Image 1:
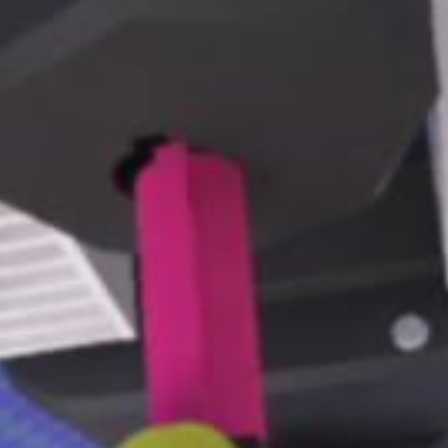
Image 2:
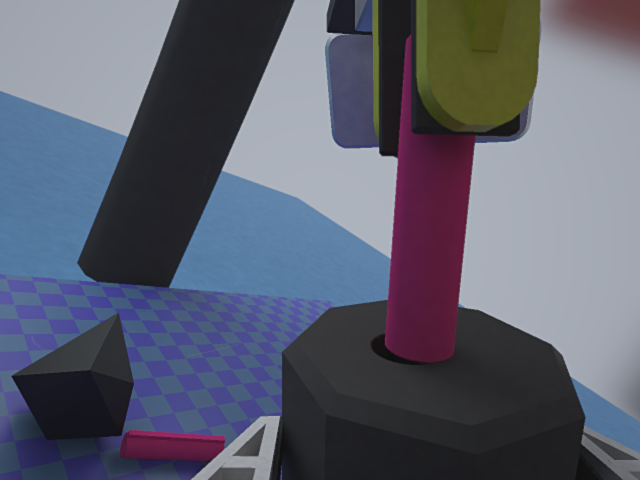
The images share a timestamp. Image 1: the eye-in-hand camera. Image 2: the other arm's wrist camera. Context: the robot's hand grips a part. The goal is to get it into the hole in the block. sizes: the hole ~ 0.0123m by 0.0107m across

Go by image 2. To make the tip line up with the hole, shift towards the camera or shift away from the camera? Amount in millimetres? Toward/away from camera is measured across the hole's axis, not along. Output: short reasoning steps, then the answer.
Image 2: tip at [418, 347], hole at [405, 347]
Image 1: tip at [188, 181], hole at [168, 176]
Let g be the gap along the axis, d the offset away from image 2's camera, and s the offset to the right in image 2
s ≈ 1.9 mm
In image 2 it looks 0.1 mm out along the axis: 0.9 g + 0.43 d - 0.01 s = 0.1
In image 1 it looks 0.6 mm out along the axis: 0.86 g - 0.51 d = 0.6
Solving: g = 0.4 mm, d = -0.5 mm
Final answer: 0.5 mm away
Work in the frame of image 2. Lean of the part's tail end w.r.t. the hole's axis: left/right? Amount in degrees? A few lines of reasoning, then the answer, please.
Tip at [418, 347]
30 mm back along its center line: [435, 147]
If it were straight, that would be at [433, 147]
The difference has a component of 2.5 px right
At about 7.43 px/mm, that's 2.5 / 7.43 = 0.3 mm
Its tail end leans asin(0.3 / 30) = 1° that way, so its tip points left
Final answer: 1° right
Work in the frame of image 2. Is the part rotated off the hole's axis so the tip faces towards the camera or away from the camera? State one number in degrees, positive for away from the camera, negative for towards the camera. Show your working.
If it were straight, the part would be seen about 64° from end-on
It's seen about 66° from end-on
Its tail end leans 66 - 64 = 2° away from the camera, so its tip points towards the camera
Final answer: -2
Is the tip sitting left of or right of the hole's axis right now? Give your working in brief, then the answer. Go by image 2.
Tip at [418, 347], hole at [405, 347]
Gap along the axis ≈ 0.4 mm
Pushed straight in, it lands at [418, 350]
Its miss has a component of 12.6 px right
Scale that way ≈ 6.67 px/mm
Offset = 12.6 / 6.67 = 1.9 mm
Final answer: right
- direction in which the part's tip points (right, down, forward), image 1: [-0.07, -0.96, 0.28]
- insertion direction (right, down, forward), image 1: [-0.06, -0.97, 0.25]
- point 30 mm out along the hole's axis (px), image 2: [419, 149]
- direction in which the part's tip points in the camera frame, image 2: [-0.04, 0.98, 0.18]
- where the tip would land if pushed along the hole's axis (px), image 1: [188, 178]
